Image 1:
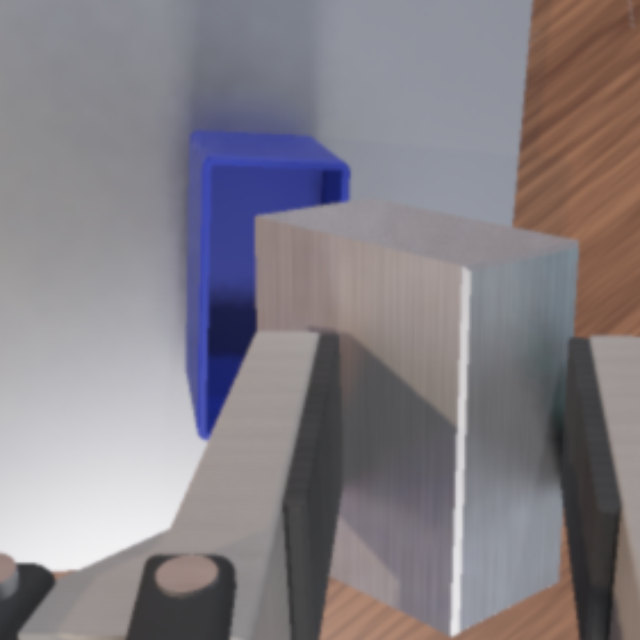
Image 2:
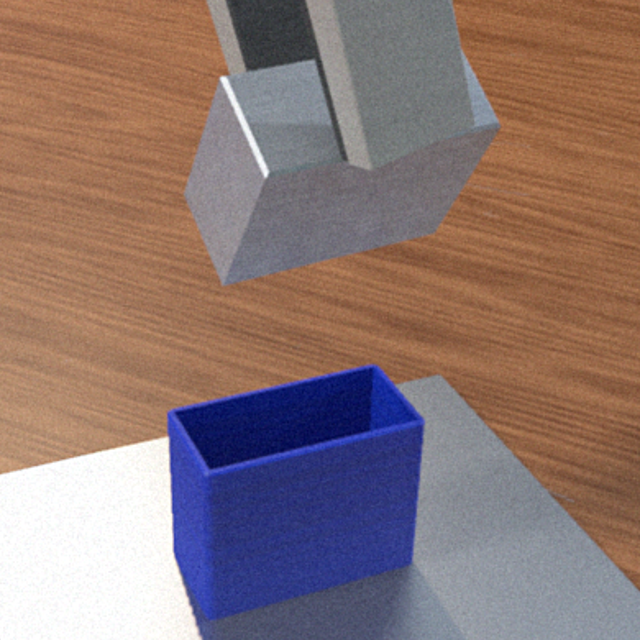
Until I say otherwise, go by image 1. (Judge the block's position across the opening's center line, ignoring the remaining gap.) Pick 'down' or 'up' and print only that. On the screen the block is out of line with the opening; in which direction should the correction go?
down
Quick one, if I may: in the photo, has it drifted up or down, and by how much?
Up, 1.8 mm
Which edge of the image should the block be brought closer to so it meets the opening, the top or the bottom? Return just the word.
bottom
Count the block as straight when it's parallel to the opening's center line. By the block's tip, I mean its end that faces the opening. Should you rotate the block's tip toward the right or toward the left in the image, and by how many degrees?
Toward the right, 32.4°
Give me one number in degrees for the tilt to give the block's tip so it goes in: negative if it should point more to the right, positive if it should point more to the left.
-32.4°
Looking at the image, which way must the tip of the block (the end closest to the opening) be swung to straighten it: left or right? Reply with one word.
right
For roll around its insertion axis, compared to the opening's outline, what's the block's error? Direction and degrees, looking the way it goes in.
Counterclockwise 3.6°
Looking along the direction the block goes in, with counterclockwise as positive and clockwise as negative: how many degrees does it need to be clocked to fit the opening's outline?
-3.6°
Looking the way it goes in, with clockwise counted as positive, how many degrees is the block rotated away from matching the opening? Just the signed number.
-3.6
